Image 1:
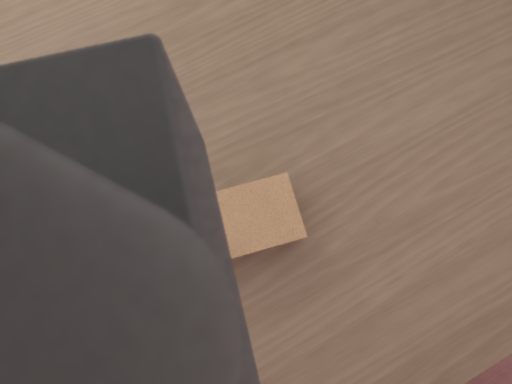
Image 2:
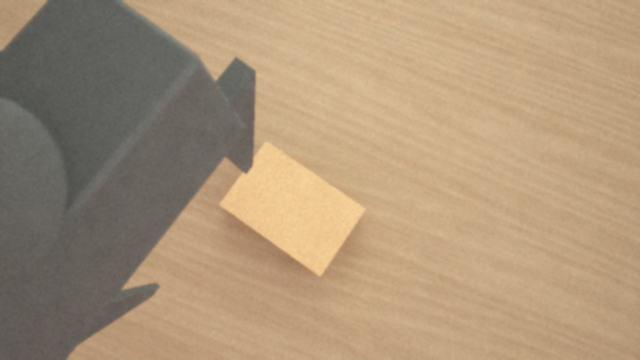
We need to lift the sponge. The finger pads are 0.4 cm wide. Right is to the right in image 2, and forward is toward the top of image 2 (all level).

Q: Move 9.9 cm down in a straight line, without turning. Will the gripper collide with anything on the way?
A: Yes.
